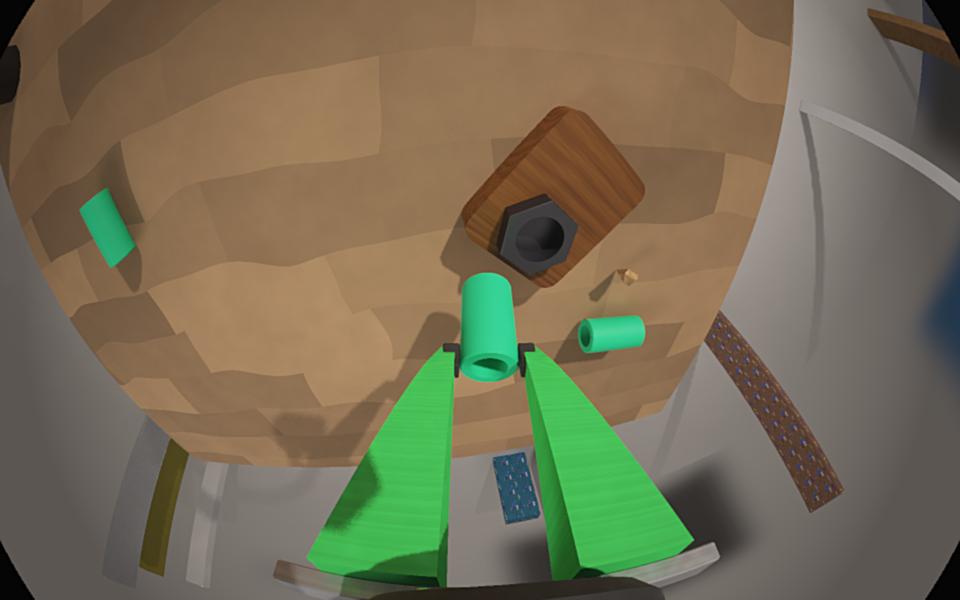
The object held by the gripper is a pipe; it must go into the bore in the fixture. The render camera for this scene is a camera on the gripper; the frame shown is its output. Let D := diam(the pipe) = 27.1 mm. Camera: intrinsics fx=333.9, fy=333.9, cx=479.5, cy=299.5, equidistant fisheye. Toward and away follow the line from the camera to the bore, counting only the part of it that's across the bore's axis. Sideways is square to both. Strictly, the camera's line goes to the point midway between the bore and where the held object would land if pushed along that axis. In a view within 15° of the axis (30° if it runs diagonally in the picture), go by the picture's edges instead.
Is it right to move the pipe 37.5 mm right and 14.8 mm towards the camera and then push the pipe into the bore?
No. Tilt the pipe's back end 11° right and 4° towards the camera, pivoting on its tip. Then make that move, and push it straight in.
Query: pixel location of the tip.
(486, 291)
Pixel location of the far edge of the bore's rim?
(547, 259)
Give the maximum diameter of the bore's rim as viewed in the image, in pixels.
51
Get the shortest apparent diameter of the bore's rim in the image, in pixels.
43
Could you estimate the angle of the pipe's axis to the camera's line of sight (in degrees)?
45
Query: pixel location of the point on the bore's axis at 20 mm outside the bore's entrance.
(552, 260)
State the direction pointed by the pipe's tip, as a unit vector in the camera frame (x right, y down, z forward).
[-0.01, -0.72, 0.69]
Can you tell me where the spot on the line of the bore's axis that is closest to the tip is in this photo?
(541, 242)
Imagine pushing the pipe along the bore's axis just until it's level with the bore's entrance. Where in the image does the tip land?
(485, 288)
